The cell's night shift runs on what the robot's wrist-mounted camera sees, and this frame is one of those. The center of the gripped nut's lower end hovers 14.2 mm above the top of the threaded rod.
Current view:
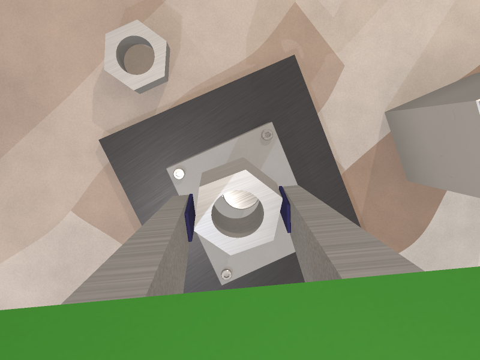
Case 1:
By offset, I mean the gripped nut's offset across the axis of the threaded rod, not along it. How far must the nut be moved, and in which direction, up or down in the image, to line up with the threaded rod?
0.7 mm up

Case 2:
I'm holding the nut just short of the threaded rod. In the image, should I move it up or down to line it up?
up

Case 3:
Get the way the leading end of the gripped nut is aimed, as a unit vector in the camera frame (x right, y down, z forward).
[-0.04, -0.34, 0.94]

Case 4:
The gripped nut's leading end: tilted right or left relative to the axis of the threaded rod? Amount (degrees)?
Right, 3 deg

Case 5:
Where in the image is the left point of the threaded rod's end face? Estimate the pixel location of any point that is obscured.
(222, 190)

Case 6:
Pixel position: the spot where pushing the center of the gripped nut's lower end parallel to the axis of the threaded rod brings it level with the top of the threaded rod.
(233, 191)

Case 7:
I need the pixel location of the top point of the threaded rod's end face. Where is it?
(241, 171)

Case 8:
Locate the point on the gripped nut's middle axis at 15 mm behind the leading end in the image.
(237, 212)

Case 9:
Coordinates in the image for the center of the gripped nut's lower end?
(236, 197)

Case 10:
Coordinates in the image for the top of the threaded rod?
(241, 190)

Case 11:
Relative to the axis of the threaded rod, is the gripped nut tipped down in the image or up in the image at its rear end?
Down

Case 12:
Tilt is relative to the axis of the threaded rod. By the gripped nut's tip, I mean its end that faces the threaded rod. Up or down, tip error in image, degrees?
Up 12°
